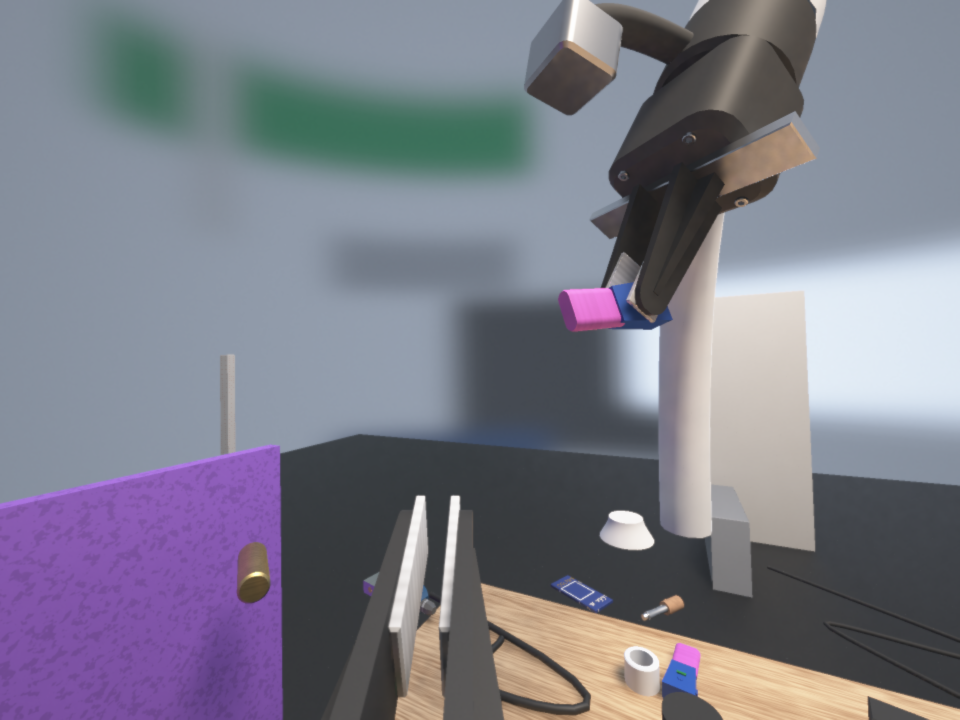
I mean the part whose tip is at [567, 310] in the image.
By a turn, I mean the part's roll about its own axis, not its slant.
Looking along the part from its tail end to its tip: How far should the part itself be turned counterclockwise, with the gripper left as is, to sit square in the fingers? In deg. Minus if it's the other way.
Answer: +17
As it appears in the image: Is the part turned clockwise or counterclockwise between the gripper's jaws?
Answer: counterclockwise
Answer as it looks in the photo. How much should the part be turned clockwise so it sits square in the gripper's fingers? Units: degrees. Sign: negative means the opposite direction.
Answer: +17
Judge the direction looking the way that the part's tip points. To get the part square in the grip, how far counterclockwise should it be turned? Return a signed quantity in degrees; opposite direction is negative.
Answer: +17
